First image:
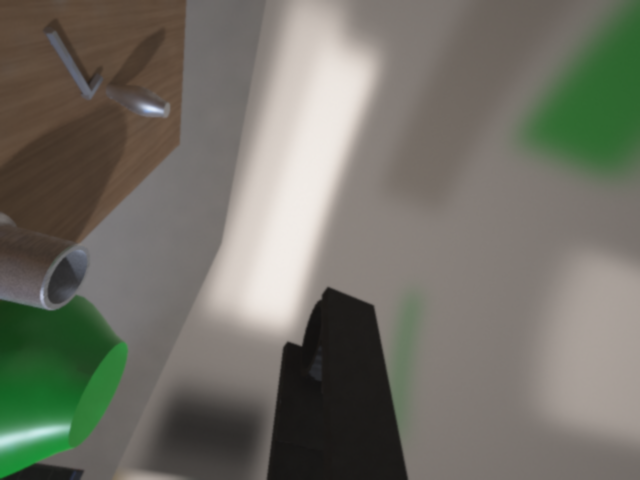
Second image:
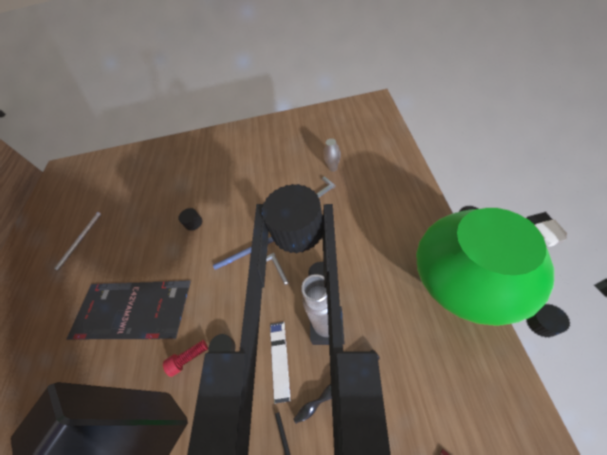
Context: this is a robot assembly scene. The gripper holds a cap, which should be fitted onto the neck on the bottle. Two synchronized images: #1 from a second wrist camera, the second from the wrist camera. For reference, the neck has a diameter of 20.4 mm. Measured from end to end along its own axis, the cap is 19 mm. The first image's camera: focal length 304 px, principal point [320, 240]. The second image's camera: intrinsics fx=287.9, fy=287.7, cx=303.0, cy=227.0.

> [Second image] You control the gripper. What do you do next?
It's lined up and straight, so guide it straight on.
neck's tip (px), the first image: [68, 276]
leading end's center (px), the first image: [311, 336]
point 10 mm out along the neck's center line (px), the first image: [104, 285]
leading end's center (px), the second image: [297, 229]
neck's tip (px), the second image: [315, 287]
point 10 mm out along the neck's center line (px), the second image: [313, 282]
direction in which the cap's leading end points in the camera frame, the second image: [0.15, 0.54, 0.83]
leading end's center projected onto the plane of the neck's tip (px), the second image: [315, 287]
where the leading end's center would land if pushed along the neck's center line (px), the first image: [68, 276]
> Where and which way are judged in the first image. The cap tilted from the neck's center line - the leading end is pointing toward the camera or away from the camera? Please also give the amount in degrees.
0.0 deg
